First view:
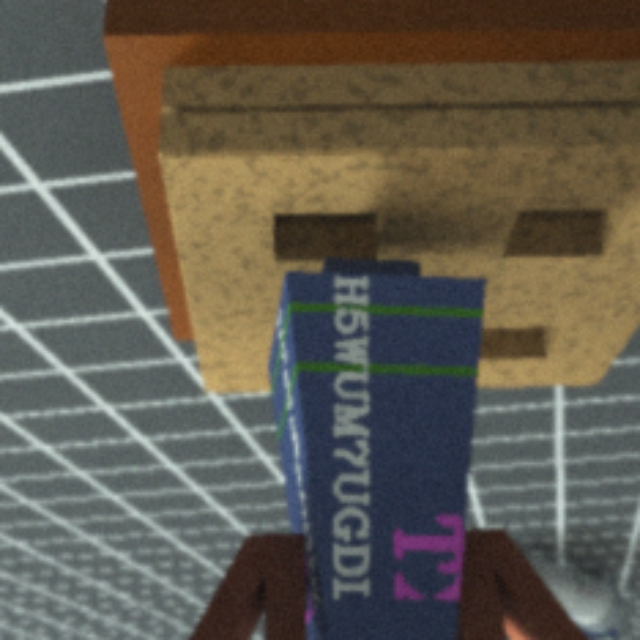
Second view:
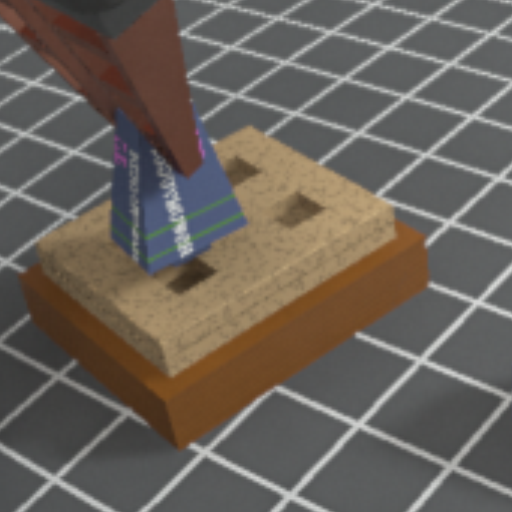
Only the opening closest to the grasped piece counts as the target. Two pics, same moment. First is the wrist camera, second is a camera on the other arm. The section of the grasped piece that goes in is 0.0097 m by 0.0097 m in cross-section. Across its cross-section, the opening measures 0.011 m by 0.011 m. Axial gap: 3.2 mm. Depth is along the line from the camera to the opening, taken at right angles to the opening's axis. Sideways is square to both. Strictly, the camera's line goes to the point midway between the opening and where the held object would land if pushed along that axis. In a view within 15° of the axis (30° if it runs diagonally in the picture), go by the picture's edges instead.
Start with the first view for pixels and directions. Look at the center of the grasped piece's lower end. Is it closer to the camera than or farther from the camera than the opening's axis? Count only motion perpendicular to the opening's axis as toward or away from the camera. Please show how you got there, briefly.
The first view: leading end at [365, 277], opening at [327, 238]
The second view: leading end at [182, 249], opening at [184, 273]
Let g be the gap along the axis, d the offset away from the first view's camera, and s the offset to the right in the first view
s ≈ 3.7 mm
In the first view it looks 4.2 mm out along the axis: 0.9 g + 0.44 d - 0.01 s = 4.2
In the second view it looks 0.7 mm across the axis (right is positive): 0.86 d - 0.52 s = 0.7
Solving: g = 3.2 mm, d = 3.1 mm
=> Farther
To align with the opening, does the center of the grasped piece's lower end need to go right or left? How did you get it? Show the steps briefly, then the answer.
Leading end at [365, 277], opening at [327, 238]
Gap along the axis ≈ 3.2 mm
Pushed straight in, it lands at [364, 249]
Its miss has a component of 35.8 px right
Scale that way ≈ 9.69 px/mm
Offset = 35.8 / 9.69 = 3.7 mm
=> Left
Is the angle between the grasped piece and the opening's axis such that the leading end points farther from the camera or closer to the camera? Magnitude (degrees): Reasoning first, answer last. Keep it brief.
If it were straight, the grasped piece would be seen about 66° from end-on
It's seen about 66° from end-on
Its back end leans 66 - 66 = 0°
=> 0 degrees
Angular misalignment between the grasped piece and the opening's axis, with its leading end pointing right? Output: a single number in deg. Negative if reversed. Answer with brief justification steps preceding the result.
Leading end at [365, 277]
30 mm back along its center line: [376, 600]
If it were straight, that would be at [384, 600]
The difference has a component of 8.0 px left
At about 11.53 px/mm, that's 8.0 / 11.53 = 0.7 mm
Its back end leans asin(0.7 / 30) = 1° that way, so its leading end points right
=> 1
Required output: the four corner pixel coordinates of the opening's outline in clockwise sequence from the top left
[273, 214], [385, 212], [377, 260], [274, 261]
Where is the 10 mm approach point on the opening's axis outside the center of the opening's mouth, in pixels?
[331, 332]
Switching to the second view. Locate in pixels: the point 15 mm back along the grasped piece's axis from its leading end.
[171, 193]
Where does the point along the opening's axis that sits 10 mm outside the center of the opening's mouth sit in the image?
[176, 237]
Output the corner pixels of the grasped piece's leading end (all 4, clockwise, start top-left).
[154, 248], [189, 231], [210, 249], [175, 267]
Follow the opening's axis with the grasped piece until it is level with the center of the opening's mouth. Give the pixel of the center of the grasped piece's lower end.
[184, 260]
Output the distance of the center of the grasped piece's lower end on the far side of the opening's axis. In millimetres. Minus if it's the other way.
4.8
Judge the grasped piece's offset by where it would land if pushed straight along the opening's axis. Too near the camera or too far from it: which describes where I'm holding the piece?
Too far from it.
